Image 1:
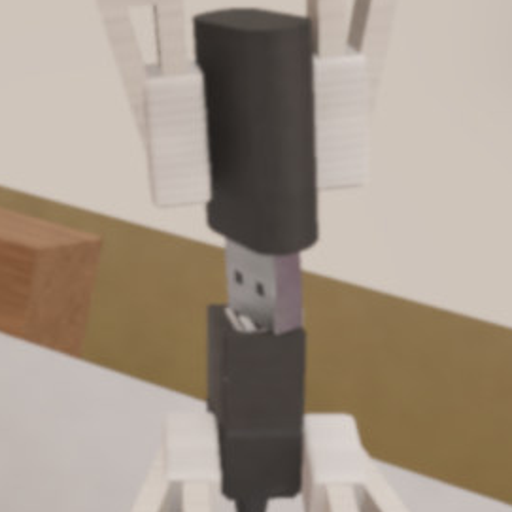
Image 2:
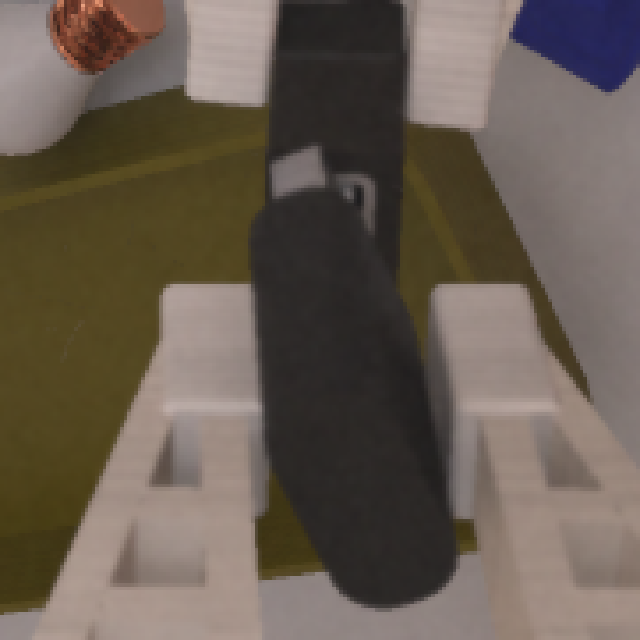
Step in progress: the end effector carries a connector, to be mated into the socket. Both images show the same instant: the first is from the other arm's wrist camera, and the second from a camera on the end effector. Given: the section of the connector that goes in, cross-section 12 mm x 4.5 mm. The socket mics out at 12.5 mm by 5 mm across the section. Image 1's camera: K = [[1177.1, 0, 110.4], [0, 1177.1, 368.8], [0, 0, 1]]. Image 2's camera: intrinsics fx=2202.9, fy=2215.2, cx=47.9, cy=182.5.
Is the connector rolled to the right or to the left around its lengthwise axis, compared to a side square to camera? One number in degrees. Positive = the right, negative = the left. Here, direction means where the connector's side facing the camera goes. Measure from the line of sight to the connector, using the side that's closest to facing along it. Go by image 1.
32
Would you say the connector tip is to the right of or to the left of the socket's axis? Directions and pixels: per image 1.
Right
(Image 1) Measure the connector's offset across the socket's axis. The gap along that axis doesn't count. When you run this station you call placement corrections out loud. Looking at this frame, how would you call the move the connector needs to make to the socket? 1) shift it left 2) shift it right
1
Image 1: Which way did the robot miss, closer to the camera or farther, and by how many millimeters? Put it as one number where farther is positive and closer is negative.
-3.9 mm
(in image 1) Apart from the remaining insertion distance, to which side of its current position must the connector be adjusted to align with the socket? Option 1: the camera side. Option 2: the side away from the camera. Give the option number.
2
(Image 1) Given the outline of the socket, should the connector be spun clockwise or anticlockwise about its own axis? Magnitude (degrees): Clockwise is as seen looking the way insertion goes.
Clockwise, 24 degrees
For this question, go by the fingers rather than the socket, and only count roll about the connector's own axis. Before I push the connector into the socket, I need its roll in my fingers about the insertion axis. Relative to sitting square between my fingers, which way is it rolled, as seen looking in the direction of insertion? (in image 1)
Counterclockwise
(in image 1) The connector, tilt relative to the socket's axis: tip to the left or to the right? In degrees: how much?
Right, 4 degrees
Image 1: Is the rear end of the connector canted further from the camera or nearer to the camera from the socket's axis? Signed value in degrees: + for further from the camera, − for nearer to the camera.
-10
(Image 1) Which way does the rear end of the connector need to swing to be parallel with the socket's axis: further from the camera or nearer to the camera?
Further
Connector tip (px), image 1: (265, 317)
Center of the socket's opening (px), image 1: (254, 318)
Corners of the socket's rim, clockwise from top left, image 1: (230, 308), (264, 308), (280, 329), (243, 330)
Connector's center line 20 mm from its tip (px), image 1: (258, 176)
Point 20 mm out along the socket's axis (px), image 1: (256, 175)
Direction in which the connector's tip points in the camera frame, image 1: [0.10, 0.90, 0.43]
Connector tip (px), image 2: (322, 210)
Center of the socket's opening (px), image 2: (332, 240)
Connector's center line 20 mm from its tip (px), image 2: (340, 341)
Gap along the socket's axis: 1.1 mm
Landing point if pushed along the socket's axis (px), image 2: (322, 202)
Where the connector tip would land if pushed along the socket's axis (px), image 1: (265, 325)
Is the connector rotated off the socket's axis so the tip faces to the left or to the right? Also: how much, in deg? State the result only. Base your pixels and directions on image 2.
Left, 5 degrees
